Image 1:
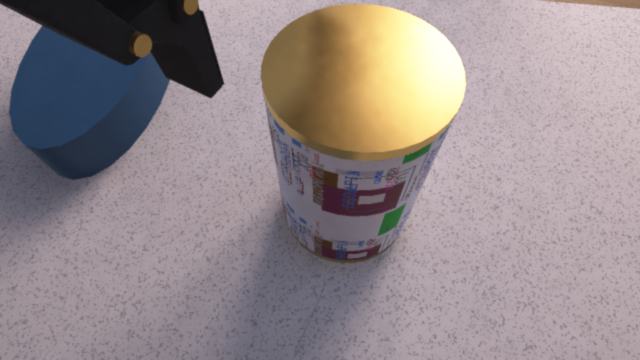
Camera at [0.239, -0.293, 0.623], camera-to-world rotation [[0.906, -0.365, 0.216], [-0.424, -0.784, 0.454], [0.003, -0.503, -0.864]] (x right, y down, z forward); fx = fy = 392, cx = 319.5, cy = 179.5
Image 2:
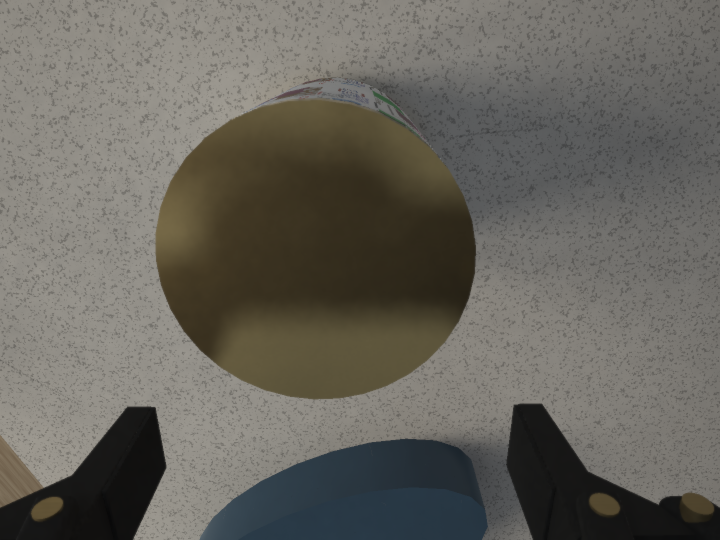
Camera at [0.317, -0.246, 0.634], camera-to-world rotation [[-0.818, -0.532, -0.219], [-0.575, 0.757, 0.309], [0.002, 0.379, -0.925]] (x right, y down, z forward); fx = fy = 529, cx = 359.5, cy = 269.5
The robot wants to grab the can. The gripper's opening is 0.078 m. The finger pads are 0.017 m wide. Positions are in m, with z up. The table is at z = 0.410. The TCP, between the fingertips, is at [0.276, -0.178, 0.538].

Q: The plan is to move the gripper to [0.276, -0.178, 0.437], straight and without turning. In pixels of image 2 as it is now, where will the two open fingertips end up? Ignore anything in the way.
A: [248, 268] and [443, 266]

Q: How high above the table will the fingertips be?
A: 0.027 m

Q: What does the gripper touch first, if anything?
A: The can

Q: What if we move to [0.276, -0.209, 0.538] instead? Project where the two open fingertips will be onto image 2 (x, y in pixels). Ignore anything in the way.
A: [232, 336] and [611, 333]

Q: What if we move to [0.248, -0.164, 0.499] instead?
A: [264, 423] and [514, 421]
